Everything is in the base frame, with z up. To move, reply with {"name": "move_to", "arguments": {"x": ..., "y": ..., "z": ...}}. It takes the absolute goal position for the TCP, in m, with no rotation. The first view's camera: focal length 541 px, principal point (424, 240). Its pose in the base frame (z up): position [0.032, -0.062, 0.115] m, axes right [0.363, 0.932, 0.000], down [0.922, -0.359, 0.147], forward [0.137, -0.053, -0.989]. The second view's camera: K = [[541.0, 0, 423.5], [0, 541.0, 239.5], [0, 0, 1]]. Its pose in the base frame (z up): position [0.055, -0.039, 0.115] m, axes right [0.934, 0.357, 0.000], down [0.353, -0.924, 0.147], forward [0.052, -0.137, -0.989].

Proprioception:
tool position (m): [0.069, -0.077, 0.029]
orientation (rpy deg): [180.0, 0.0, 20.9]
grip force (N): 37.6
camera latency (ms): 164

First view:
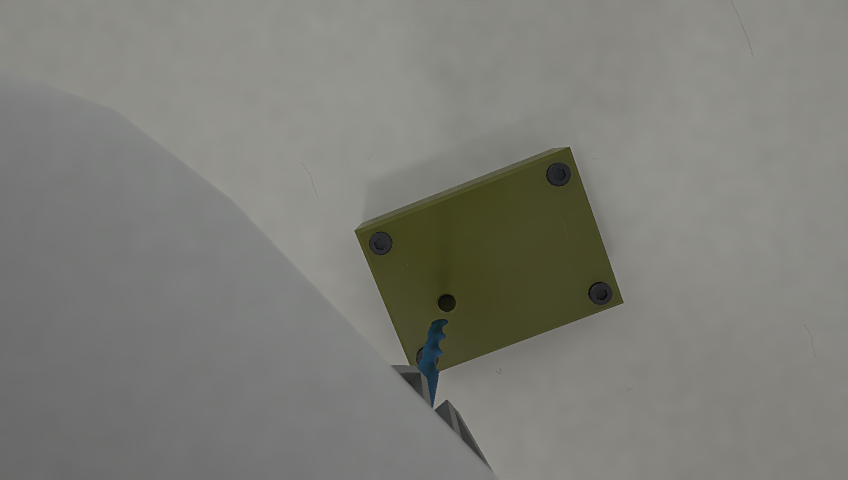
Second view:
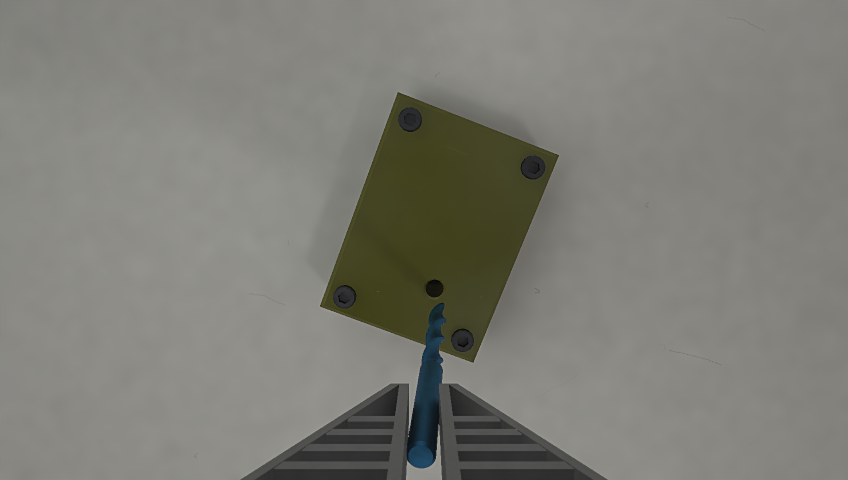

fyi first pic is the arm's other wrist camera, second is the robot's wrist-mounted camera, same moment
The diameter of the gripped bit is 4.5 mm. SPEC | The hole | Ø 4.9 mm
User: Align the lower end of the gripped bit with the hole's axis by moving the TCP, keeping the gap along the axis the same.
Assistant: {"name": "move_to", "arguments": {"x": 0.067, "y": -0.074, "z": 0.029}}
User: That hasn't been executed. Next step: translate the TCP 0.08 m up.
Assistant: {"name": "move_to", "arguments": {"x": 0.069, "y": -0.077, "z": 0.109}}
